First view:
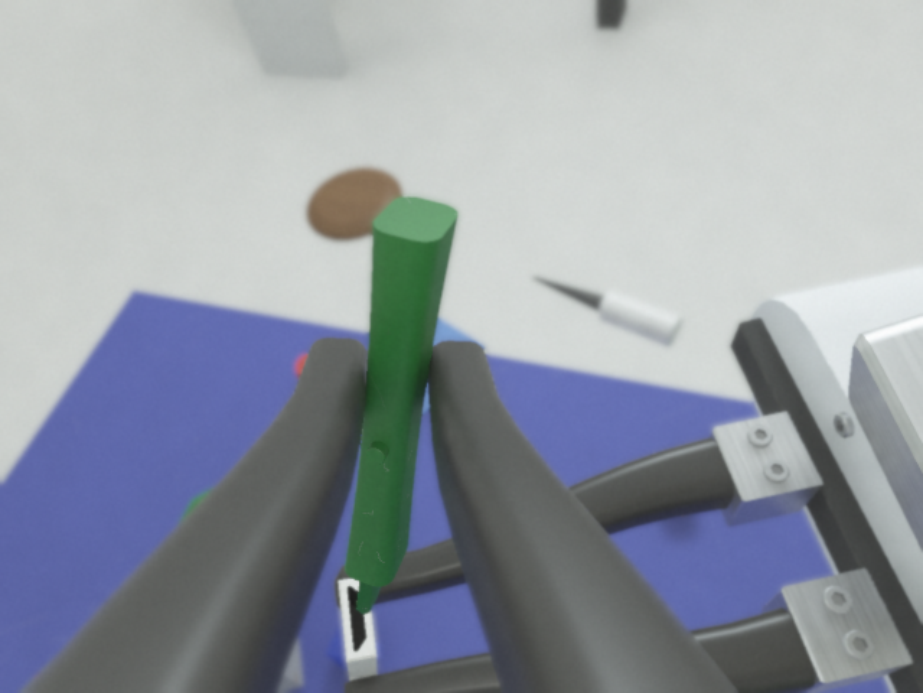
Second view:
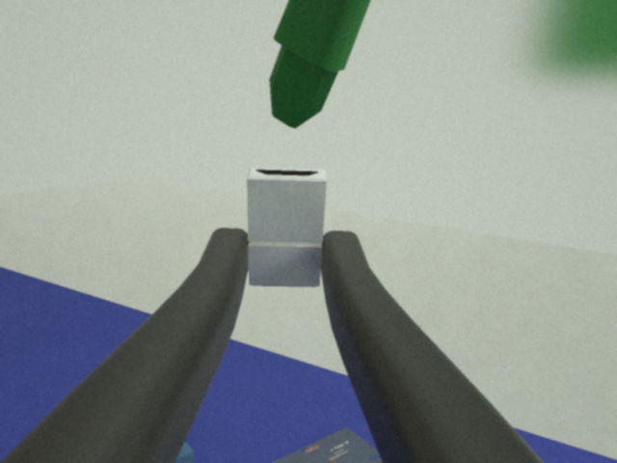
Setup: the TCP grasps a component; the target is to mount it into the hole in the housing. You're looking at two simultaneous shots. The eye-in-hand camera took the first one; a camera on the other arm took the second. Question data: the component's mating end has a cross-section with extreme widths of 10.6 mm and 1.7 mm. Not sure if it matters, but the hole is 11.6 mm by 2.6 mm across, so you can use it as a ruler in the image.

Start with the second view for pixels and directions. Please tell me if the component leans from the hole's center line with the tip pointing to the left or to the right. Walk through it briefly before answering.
Tip at [282, 121]
10 mm back along its center line: [304, 65]
If it were straight, that would be at [283, 59]
The difference has a component of 20.9 px to the right
At about 6.34 px/mm, that's 20.9 / 6.34 = 3.3 mm
Its rear end leans asin(3.3 / 10) = 19° that way, so its tip points to the left
Answer: left
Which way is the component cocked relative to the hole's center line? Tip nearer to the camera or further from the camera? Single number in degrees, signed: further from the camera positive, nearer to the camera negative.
8
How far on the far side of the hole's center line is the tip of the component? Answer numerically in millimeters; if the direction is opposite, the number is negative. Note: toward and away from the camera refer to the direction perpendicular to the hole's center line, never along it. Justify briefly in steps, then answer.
The second view: tip at [282, 121], hole at [287, 172]
The first view: tip at [371, 603], hole at [357, 617]
Let g be the gap along the axis, d the offset away from the second view's camera, and s the offset to the right in the second view
s ≈ -1.0 mm
In the second view it looks 8.5 mm out along the axis: 0.93 g + 0.37 d = 8.5
In the first view it looks 2.6 mm across the axis (right is positive): -1.0 d - 0.02 s = 2.6
Solving: g = 10.2 mm, d = -2.6 mm
Answer: -2.6
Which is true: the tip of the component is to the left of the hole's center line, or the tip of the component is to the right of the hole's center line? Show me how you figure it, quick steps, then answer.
Tip at [282, 121], hole at [287, 172]
Gap along the axis ≈ 10.2 mm
Pushed straight in, it lands at [281, 177]
Its miss has a component of 5.6 px to the left
Scale that way ≈ 5.55 px/mm
Offset = 5.6 / 5.55 = 1.0 mm
Answer: left
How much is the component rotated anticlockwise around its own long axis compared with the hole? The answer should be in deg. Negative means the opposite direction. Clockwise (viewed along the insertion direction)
-29
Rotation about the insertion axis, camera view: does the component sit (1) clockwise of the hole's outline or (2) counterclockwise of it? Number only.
1
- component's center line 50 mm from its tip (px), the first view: [400, 357]
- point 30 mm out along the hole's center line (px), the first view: [351, 558]
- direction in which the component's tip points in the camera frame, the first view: [-0.14, 0.82, 0.56]
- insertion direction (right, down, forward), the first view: [-0.09, 0.57, 0.81]
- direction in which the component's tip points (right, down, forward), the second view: [-0.38, 0.75, 0.54]
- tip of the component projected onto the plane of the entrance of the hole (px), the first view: [372, 620]
